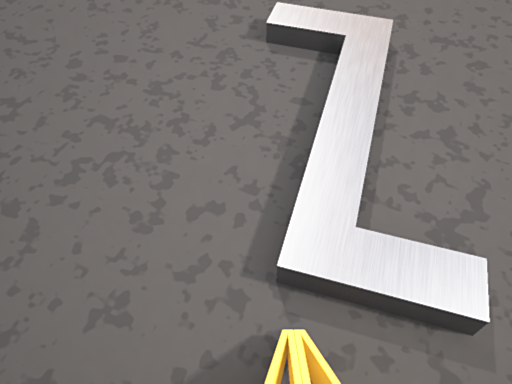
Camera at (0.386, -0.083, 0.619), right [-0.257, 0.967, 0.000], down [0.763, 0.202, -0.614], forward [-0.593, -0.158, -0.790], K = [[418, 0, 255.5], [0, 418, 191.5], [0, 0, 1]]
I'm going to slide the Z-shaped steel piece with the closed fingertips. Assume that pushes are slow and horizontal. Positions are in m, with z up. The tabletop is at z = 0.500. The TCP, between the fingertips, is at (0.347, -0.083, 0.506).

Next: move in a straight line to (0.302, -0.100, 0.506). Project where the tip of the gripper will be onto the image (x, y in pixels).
(270, 197)

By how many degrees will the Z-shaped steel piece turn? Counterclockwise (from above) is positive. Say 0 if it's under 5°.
-9

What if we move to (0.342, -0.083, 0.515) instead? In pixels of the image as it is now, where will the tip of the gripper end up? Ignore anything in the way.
(299, 309)
